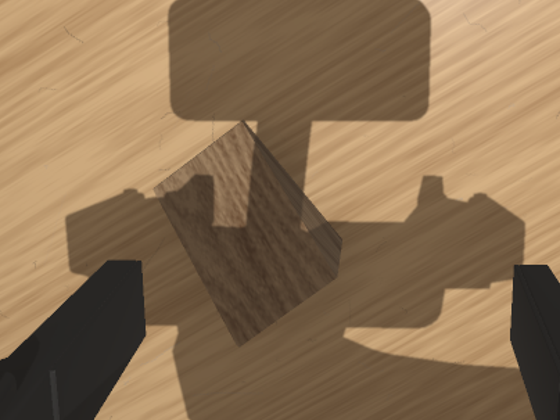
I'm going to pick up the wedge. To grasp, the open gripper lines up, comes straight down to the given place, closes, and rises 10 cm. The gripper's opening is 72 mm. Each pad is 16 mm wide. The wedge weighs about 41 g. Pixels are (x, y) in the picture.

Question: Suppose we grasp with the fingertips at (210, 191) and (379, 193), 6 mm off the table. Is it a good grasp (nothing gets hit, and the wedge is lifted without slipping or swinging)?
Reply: No
